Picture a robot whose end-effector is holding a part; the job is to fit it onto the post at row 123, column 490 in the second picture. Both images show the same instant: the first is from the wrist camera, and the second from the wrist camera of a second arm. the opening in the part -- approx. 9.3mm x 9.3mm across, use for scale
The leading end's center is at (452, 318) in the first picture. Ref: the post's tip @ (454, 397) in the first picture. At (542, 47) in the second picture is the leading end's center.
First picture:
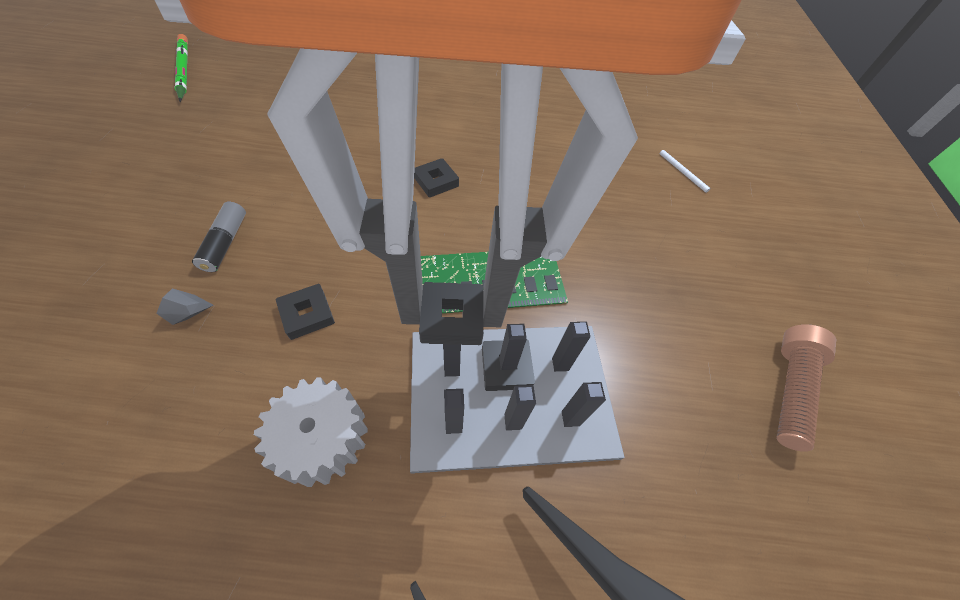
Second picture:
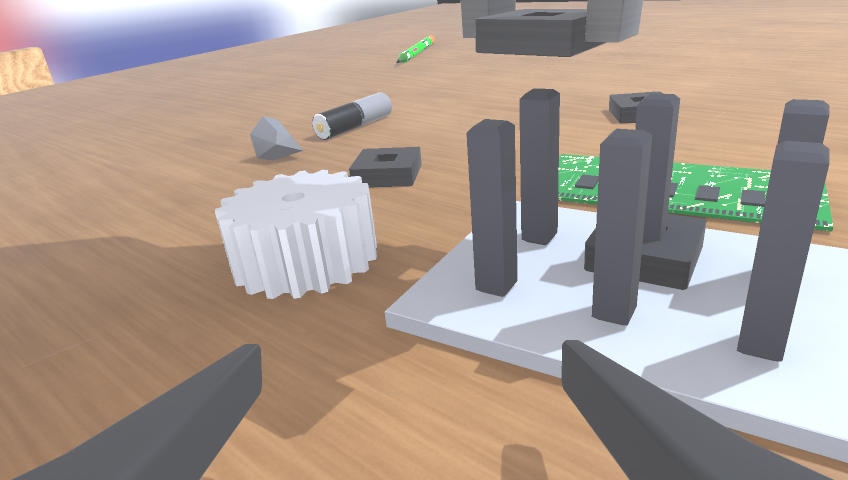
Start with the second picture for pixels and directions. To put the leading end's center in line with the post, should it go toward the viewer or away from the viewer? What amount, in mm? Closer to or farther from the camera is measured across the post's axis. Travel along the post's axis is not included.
toward, 30 mm
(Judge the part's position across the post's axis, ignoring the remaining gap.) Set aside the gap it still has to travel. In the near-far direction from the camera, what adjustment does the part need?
Move it nearer the camera.
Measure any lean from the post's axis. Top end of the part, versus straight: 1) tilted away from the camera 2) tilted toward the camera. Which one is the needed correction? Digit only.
2
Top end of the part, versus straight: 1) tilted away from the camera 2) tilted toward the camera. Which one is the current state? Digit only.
1
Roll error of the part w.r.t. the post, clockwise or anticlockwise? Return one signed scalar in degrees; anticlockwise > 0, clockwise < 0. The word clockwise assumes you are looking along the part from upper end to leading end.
-4
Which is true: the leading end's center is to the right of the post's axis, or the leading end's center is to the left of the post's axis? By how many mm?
right, 13 mm
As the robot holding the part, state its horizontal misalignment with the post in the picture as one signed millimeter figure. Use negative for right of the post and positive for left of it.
-13 mm
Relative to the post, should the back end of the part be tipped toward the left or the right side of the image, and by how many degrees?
Toward the left side, 2 degrees
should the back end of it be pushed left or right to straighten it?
left
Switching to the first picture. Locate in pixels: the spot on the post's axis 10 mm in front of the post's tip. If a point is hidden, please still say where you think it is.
(454, 389)
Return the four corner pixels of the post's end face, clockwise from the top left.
(447, 391), (460, 390), (461, 403), (447, 404)
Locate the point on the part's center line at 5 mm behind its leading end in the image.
(452, 312)
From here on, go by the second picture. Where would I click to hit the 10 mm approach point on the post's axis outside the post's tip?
(488, 79)
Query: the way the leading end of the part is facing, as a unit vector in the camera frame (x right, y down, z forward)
[0.05, 0.90, 0.43]
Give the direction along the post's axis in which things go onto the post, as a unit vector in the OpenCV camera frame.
[0.09, 0.89, 0.45]
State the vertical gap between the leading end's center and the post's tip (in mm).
11 mm
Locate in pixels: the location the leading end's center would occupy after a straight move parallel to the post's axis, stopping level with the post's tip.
(542, 90)
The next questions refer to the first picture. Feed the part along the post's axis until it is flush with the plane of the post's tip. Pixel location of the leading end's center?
(452, 330)
